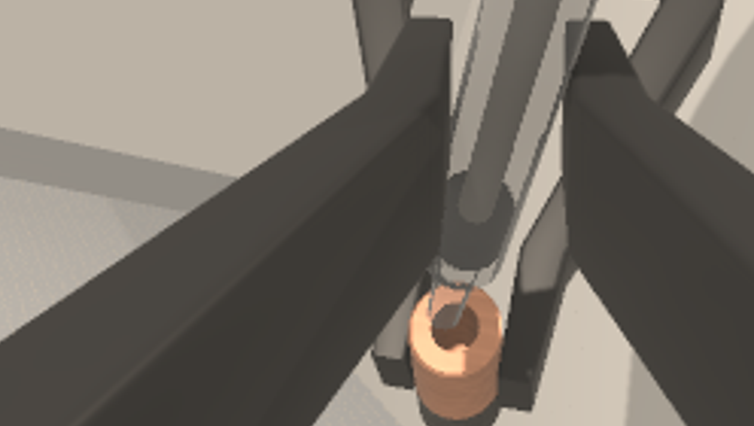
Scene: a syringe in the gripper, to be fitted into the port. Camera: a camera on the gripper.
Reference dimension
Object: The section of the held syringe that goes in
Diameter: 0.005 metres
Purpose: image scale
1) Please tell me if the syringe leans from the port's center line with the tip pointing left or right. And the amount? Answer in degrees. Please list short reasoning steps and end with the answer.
Tip at (443, 312)
50 mm back along its center line: (515, 76)
If it were straight, that would be at (421, 75)
The difference has a component of 92.9 px right
At about 11.15 px/mm, that's 92.9 / 11.15 = 8.3 mm
Its back end leans asin(8.3 / 50) = 10° that way, so its tip points left
=> 10° left
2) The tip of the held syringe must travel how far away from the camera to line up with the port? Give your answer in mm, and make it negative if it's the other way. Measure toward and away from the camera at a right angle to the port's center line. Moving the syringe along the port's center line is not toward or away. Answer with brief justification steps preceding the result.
Tip at (443, 312), port at (455, 326)
Gap along the axis ≈ 5.3 mm
Pushed straight in, it lands at (445, 330)
Its miss has a component of 2.5 px toward the camera
Scale that way ≈ 8.22 px/mm
Offset = 2.5 / 8.22 = 0.3 mm
=> 0.3
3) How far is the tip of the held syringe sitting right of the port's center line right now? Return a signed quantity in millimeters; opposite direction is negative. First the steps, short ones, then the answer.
Tip at (443, 312), port at (455, 326)
Gap along the axis ≈ 5.3 mm
Pushed straight in, it lands at (445, 330)
Its miss has a component of 10.0 px left
Scale that way ≈ 8.17 px/mm
Offset = 10.0 / 8.17 = 1.2 mm
=> -1.2
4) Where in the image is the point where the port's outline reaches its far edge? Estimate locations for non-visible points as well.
(453, 302)
